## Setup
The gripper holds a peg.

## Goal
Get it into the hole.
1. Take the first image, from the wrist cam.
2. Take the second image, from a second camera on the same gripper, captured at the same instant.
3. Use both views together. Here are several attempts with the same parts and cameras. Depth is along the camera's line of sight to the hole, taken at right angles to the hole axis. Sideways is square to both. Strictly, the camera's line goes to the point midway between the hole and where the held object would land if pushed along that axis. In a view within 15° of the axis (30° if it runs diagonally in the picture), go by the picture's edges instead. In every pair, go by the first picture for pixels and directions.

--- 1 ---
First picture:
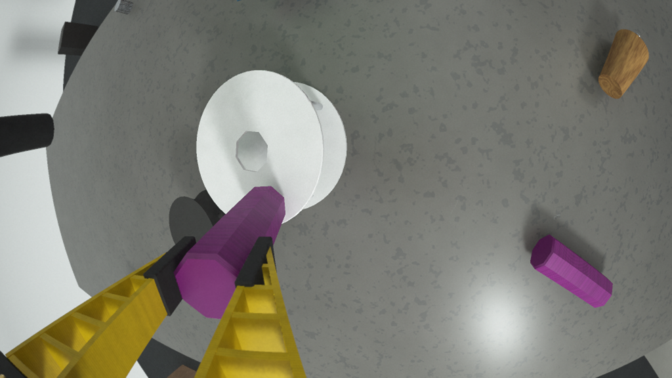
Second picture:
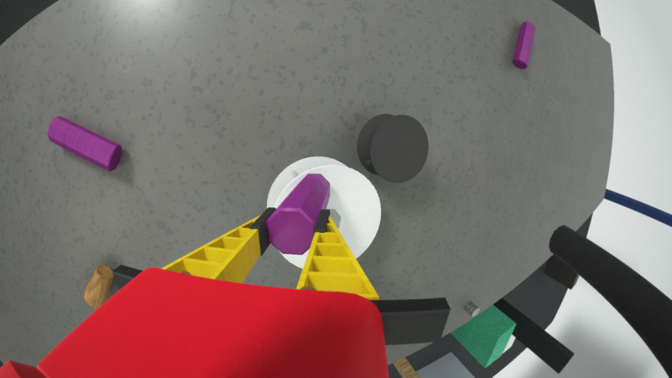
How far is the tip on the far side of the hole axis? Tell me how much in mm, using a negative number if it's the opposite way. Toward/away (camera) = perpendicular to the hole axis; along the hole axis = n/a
-3.8

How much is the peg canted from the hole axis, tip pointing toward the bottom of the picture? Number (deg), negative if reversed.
-7

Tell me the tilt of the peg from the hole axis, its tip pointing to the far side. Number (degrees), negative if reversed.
21
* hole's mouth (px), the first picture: (250, 151)

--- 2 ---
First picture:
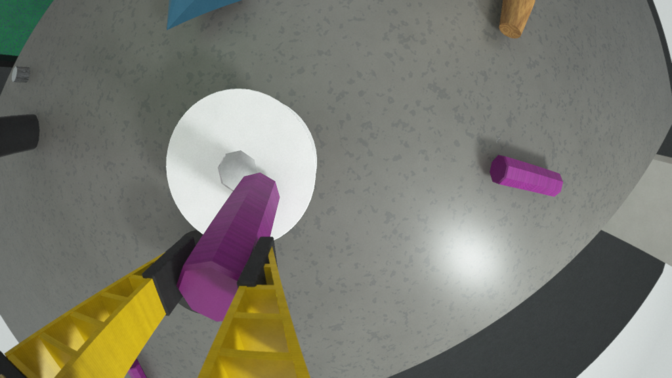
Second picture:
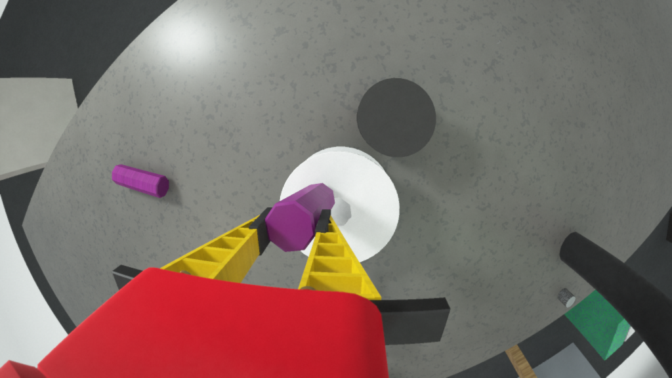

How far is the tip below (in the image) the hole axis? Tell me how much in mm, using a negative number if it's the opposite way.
11.6

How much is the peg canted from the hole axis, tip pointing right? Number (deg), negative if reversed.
-3

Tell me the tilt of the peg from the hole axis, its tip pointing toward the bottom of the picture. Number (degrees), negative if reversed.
-7
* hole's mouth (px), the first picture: (237, 171)

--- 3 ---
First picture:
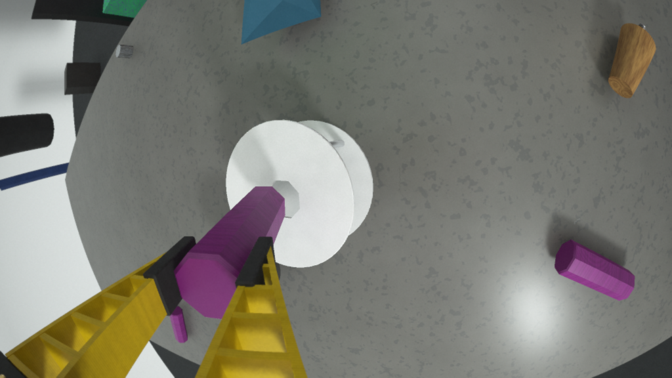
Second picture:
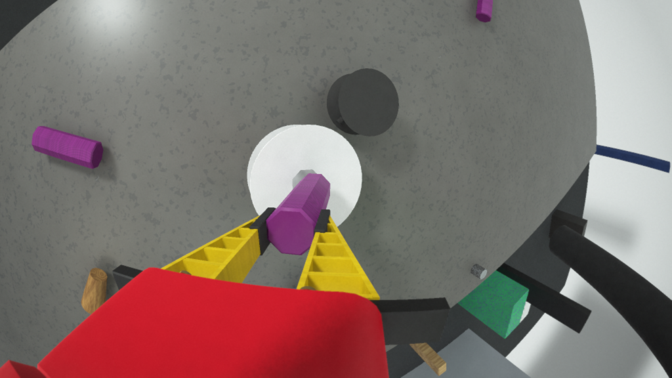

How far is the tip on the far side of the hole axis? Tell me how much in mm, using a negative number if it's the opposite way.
1.8

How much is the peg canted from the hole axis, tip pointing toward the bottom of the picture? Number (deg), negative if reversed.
-11

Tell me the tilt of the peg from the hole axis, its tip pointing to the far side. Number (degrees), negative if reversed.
23
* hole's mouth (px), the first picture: (282, 199)

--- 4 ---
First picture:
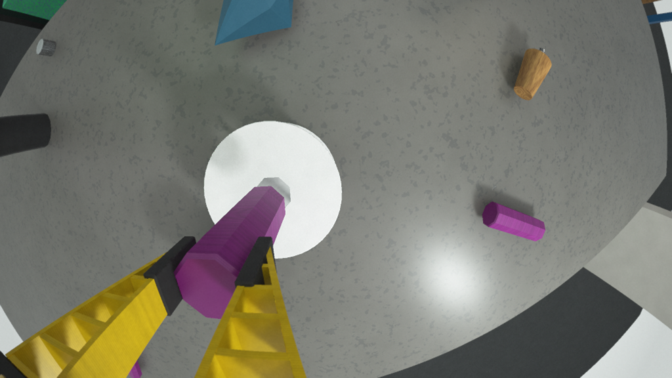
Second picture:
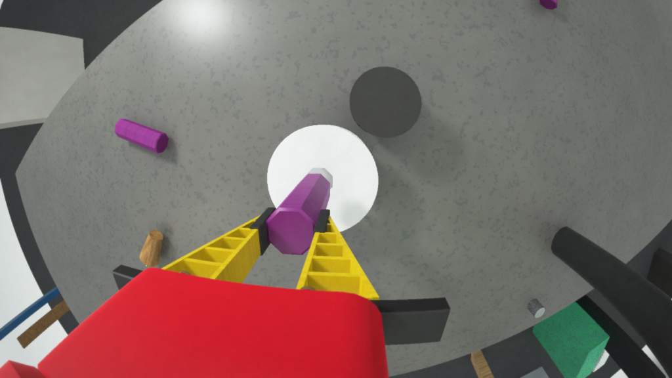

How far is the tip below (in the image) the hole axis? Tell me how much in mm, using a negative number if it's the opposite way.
0.0

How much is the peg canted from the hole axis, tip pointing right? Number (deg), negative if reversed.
0

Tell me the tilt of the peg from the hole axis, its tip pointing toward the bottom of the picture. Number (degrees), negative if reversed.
0
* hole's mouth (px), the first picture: (272, 195)

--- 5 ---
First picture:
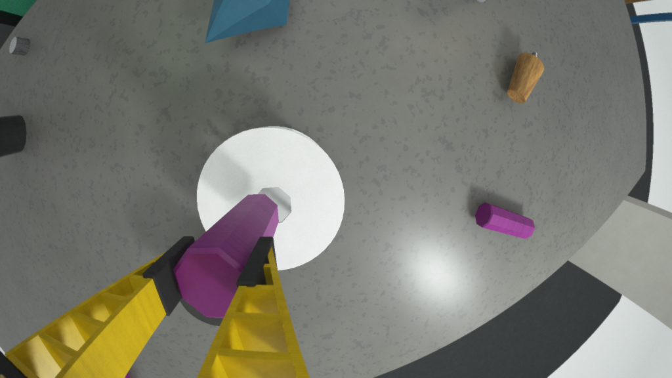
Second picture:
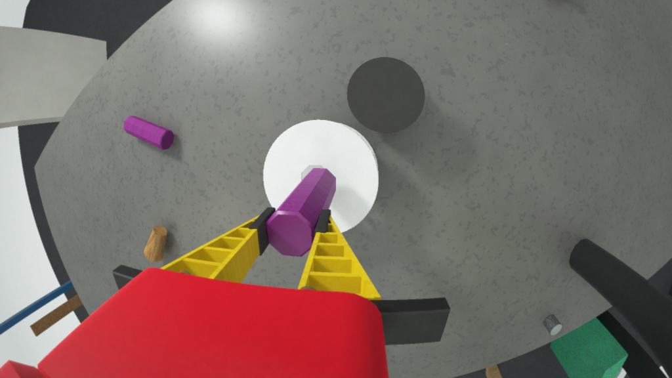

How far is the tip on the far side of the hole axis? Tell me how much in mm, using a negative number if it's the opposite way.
2.9

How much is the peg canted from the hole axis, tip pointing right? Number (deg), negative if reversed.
4

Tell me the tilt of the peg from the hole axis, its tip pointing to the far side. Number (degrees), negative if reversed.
4
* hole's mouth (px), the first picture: (272, 205)

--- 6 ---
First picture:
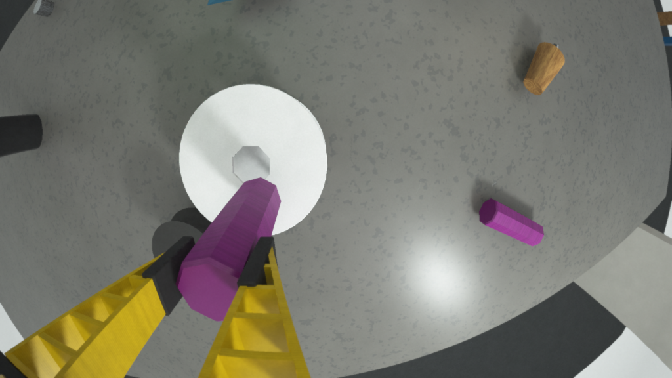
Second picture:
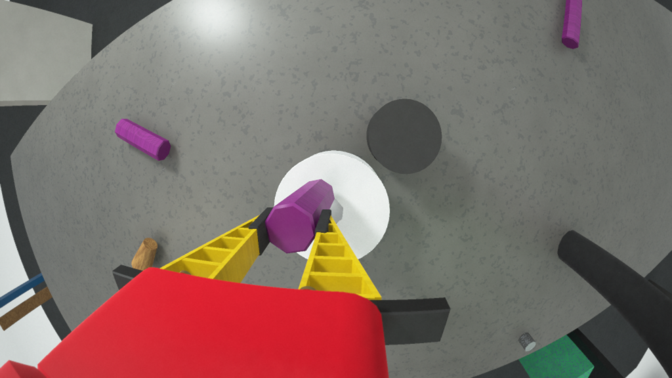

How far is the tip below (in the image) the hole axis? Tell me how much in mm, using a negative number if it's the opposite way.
16.6

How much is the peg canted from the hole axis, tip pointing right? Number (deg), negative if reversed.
-2

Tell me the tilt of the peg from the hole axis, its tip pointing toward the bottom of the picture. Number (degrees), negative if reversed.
-2
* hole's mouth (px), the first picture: (250, 165)
